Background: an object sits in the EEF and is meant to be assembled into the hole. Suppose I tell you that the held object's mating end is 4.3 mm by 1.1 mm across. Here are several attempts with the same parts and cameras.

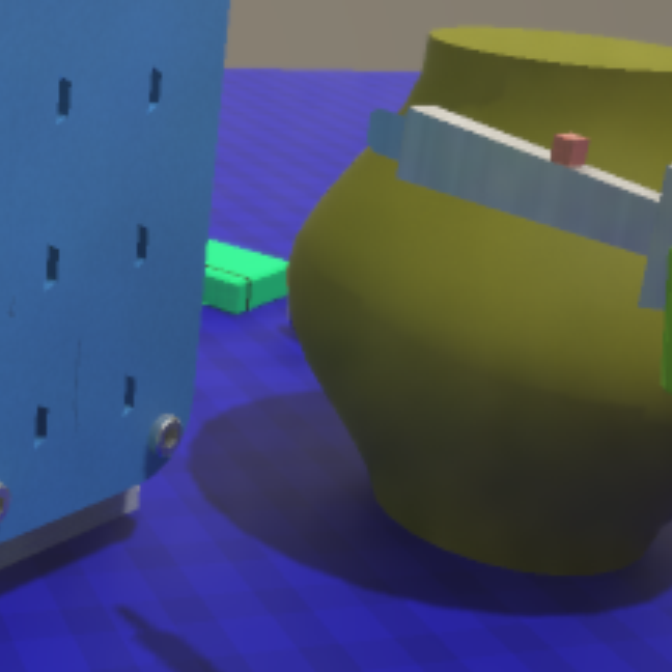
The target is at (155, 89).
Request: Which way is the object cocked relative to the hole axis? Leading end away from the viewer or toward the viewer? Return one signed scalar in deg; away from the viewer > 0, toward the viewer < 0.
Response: 12
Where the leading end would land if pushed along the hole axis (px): (158, 79)
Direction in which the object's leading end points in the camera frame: [-0.53, -0.24, 0.81]
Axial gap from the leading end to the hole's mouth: 2.69 cm

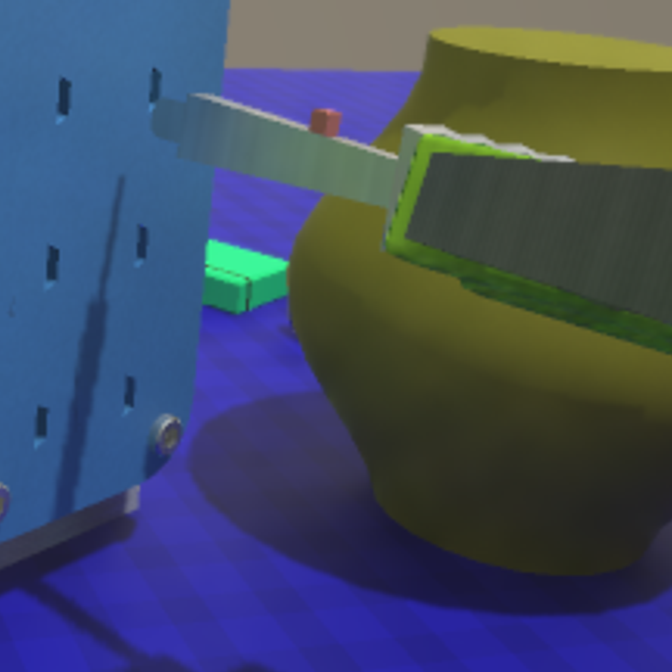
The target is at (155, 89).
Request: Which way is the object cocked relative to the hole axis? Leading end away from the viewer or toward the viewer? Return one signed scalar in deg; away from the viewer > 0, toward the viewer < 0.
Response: 4
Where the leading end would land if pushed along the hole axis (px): (133, 109)
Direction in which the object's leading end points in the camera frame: [-0.65, -0.20, 0.74]
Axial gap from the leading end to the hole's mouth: 0.31 cm

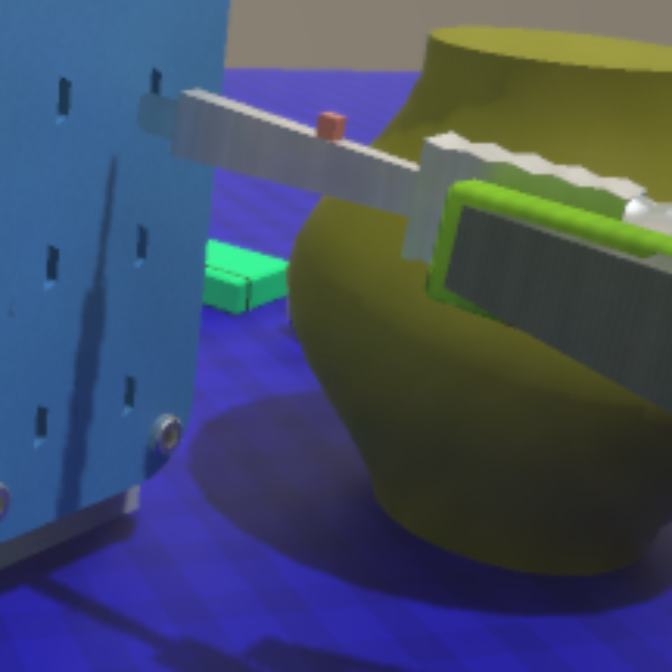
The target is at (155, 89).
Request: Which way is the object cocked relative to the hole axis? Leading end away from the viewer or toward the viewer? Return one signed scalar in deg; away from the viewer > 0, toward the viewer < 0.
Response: -7
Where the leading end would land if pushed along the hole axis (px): (123, 104)
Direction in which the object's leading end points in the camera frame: [-0.77, -0.24, 0.59]
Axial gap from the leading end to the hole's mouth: 0.23 cm

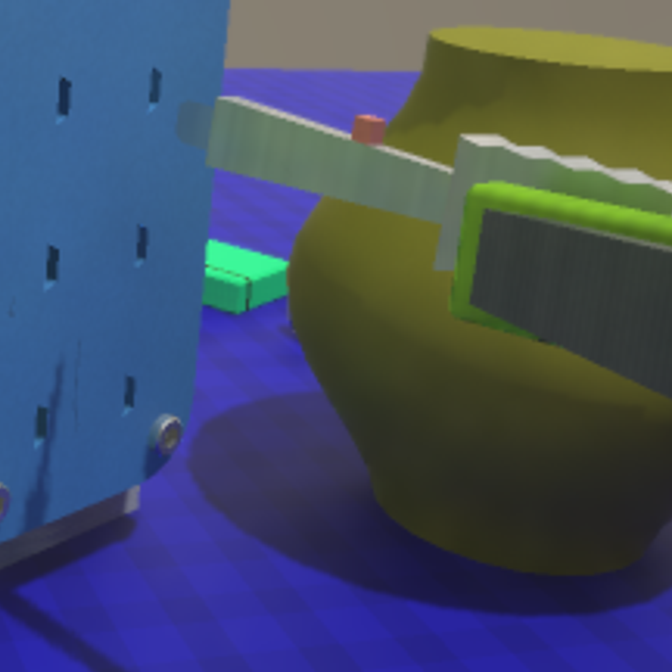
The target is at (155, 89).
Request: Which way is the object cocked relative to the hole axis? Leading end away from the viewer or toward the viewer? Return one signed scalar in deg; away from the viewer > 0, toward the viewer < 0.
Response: 3
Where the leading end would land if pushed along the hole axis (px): (104, 100)
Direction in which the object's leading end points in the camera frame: [-0.66, -0.21, 0.72]
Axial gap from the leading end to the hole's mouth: 1.03 cm

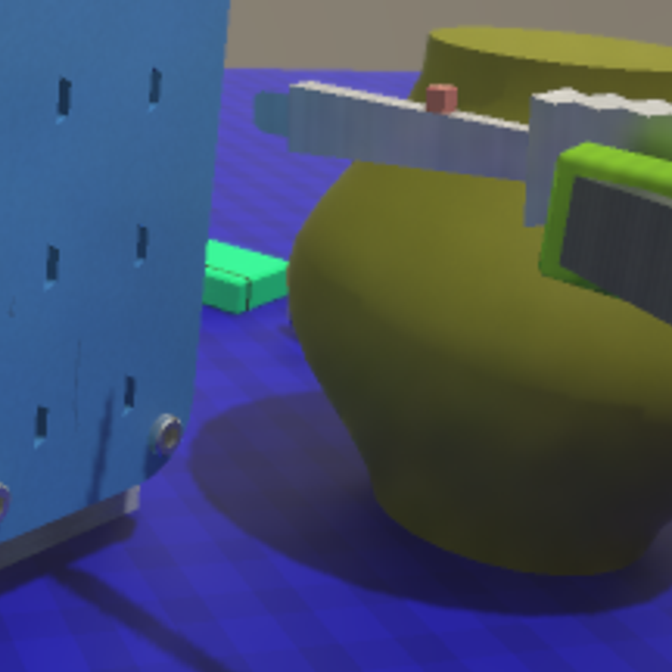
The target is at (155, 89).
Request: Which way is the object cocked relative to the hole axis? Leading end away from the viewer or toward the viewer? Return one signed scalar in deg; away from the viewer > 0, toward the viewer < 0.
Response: 5
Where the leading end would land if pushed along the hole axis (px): (162, 88)
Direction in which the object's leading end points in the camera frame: [-0.65, -0.13, 0.75]
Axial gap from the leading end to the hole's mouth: 1.27 cm

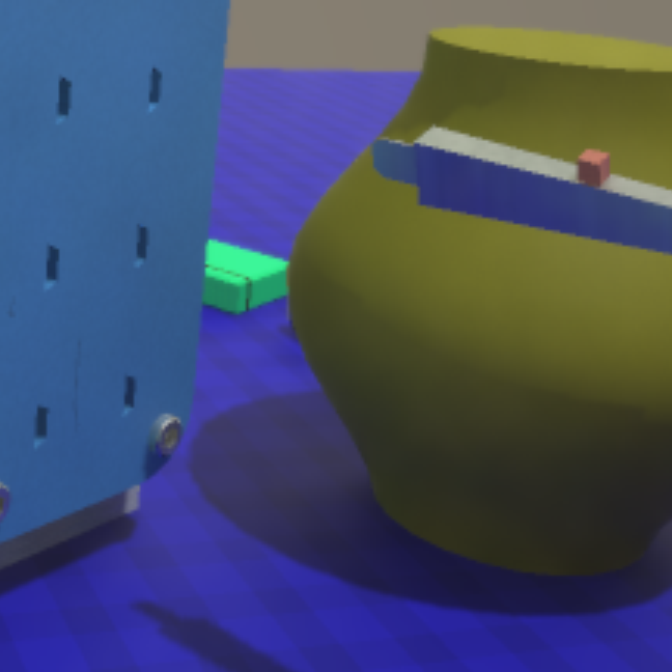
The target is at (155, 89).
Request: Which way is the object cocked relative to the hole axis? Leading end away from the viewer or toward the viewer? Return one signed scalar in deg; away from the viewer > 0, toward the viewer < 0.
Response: 0
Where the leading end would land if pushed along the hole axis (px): (167, 104)
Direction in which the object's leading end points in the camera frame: [-0.71, -0.18, 0.68]
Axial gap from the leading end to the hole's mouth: 2.64 cm

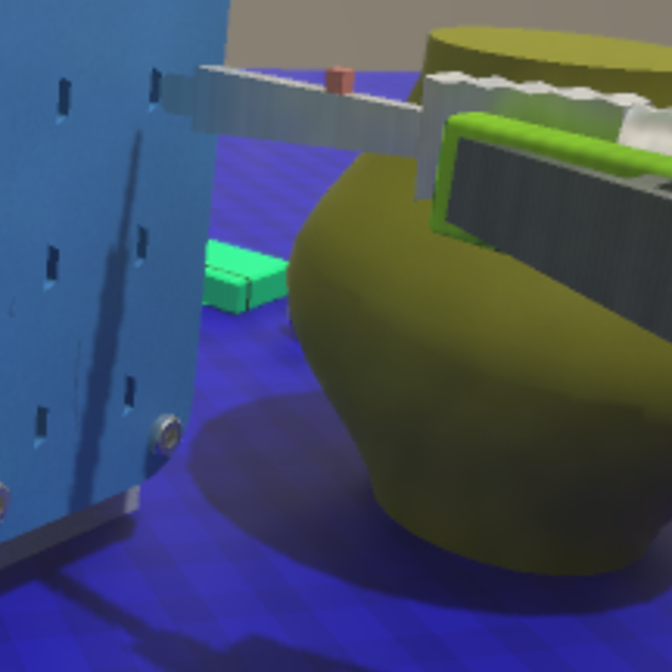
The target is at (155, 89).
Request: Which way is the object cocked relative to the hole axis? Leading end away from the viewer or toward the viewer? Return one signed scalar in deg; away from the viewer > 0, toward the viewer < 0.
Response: 1
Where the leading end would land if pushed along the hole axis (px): (147, 87)
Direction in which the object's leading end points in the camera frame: [-0.71, -0.13, 0.69]
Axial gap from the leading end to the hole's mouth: 0.21 cm

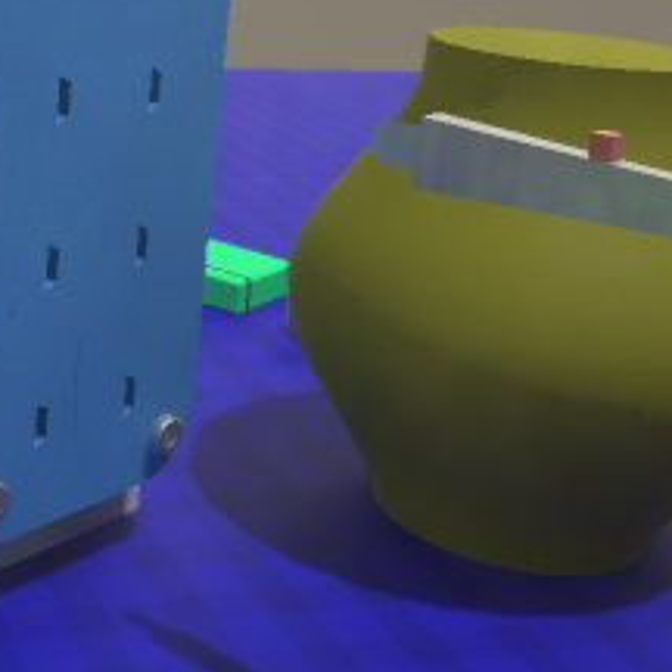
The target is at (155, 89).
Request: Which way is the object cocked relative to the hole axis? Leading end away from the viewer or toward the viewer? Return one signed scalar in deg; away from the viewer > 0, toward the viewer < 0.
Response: 0
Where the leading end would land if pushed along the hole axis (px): (155, 89)
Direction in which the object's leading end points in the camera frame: [-0.71, -0.18, 0.68]
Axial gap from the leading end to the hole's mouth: 2.75 cm
